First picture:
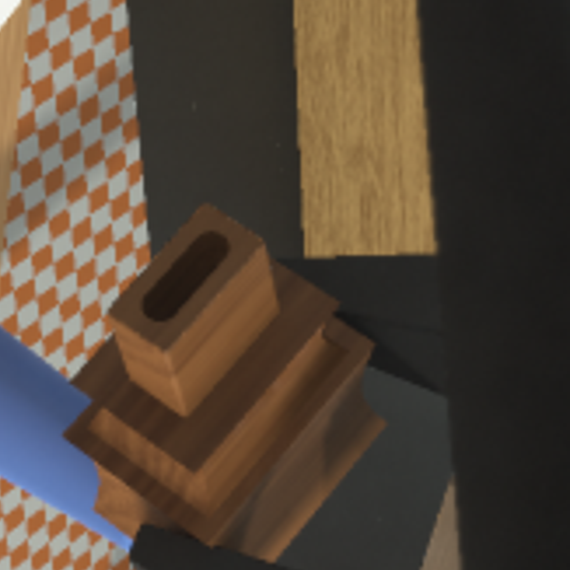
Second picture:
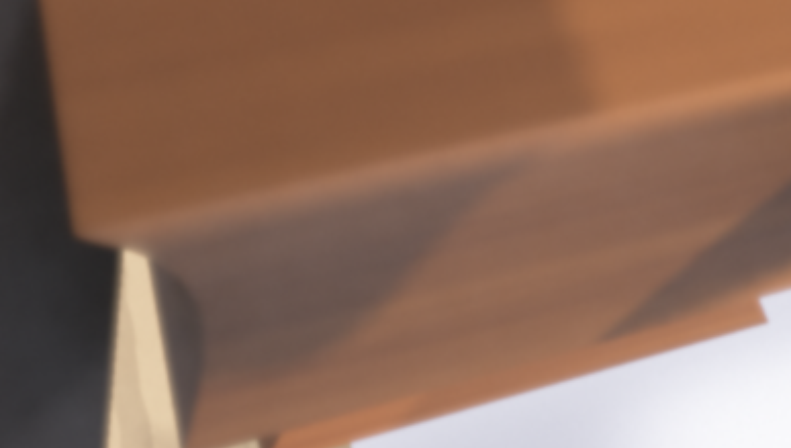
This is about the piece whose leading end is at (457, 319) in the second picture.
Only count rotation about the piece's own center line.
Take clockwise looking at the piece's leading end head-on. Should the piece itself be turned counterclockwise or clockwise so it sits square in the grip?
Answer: counterclockwise
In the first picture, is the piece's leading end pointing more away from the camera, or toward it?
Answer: toward
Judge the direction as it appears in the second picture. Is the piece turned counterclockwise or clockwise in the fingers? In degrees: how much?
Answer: counterclockwise, 15.8°
